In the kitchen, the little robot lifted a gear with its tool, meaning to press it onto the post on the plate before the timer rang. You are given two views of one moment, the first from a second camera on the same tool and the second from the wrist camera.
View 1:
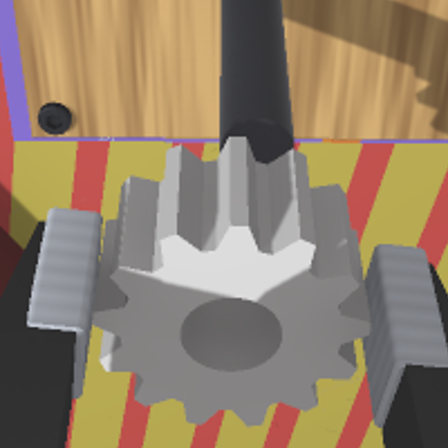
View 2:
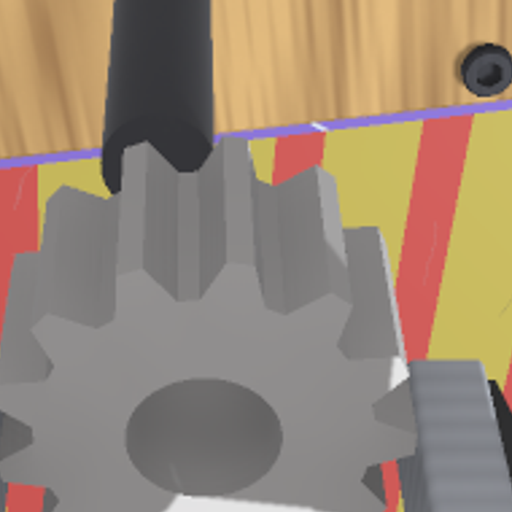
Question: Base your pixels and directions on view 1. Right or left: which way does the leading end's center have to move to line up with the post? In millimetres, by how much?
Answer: right, 4 mm
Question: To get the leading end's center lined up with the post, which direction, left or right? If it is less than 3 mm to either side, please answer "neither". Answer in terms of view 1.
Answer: right
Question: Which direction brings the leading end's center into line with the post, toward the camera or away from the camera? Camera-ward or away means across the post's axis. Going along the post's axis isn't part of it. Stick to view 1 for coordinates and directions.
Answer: away
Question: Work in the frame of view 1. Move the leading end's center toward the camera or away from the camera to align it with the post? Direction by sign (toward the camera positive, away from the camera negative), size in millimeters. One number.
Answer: -1
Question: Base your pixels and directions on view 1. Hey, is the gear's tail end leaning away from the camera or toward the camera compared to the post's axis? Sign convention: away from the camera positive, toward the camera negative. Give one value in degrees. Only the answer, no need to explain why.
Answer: 0
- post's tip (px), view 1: (257, 151)
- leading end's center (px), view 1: (230, 243)
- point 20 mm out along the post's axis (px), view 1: (261, 239)
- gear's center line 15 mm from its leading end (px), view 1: (231, 325)
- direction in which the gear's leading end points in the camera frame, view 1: [0.00, -0.68, 0.73]
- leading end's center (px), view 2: (202, 306)
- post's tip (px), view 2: (157, 166)
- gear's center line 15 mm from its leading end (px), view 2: (203, 424)
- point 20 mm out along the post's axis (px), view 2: (154, 291)
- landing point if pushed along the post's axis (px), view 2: (200, 167)
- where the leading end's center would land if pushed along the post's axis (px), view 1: (229, 146)
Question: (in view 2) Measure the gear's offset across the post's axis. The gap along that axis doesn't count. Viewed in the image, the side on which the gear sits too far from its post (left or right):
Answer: Right
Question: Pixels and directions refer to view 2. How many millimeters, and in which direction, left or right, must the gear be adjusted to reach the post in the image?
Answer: 4 mm, left
